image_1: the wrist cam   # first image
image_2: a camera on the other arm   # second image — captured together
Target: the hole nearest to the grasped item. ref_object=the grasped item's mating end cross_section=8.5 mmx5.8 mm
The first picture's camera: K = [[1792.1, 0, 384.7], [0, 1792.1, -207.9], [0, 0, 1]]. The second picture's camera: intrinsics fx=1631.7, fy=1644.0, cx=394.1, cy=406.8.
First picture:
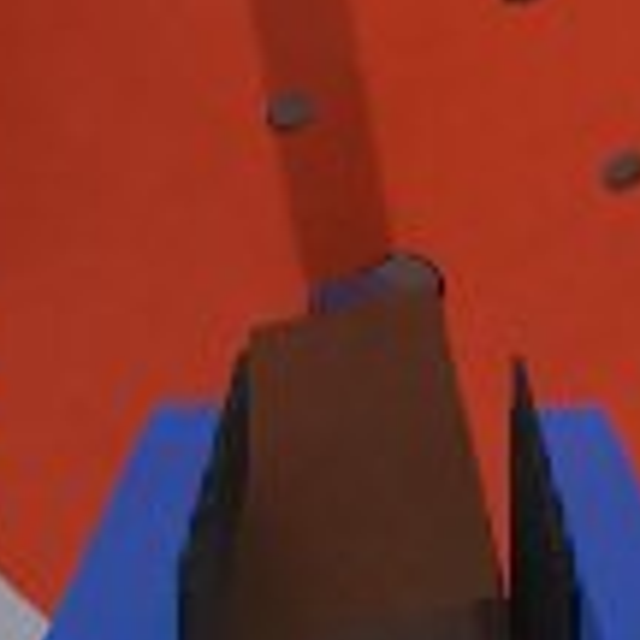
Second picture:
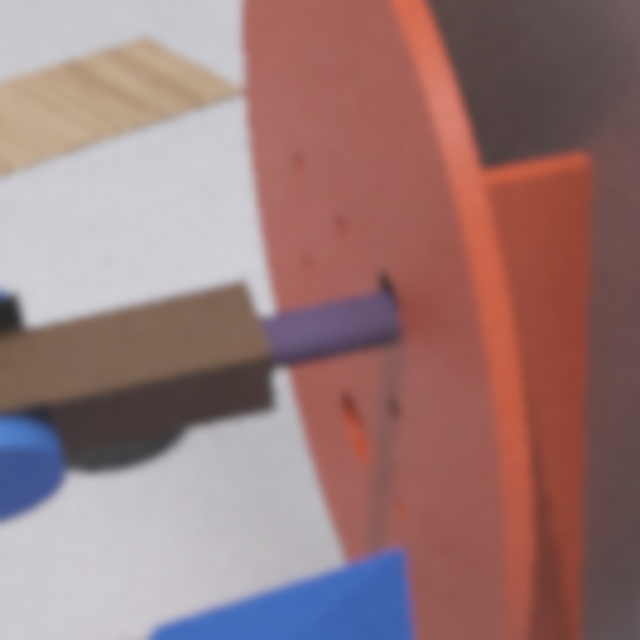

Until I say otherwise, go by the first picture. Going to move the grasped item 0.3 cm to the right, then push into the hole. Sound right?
Not yet. Tilt the grasped item's rear end 2° away from the viewer, pivoting on its tip. Turn it 15° anticlockwise, as seen from its rear end. Then make that move, and slide it straight in.
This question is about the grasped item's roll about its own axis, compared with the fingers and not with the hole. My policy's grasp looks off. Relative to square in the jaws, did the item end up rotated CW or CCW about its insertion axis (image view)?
CCW
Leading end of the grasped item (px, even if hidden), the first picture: [354, 306]
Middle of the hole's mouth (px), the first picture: [392, 299]
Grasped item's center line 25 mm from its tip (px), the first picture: [362, 403]
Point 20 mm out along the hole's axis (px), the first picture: [398, 383]
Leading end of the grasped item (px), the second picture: [394, 316]
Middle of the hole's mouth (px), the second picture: [389, 298]
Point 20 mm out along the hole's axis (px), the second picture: [252, 326]
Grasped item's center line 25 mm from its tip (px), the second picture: [220, 353]
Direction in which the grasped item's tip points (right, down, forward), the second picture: [0.96, -0.22, 0.20]
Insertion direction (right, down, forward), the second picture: [0.95, -0.21, 0.24]
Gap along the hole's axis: 0.0 cm
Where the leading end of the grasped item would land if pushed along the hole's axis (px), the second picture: [396, 315]
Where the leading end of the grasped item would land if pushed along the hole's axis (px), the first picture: [354, 305]
